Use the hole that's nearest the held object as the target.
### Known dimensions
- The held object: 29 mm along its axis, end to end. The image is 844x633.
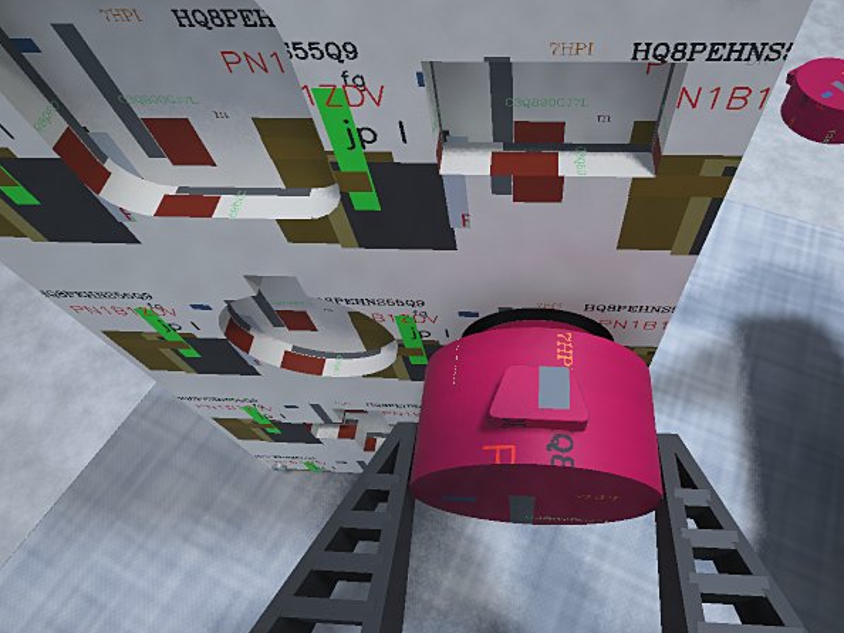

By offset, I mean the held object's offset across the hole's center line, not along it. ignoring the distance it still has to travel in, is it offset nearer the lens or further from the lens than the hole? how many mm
nearer the lens, 1.0 mm
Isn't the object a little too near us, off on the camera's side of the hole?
Yes
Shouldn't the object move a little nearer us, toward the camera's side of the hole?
No
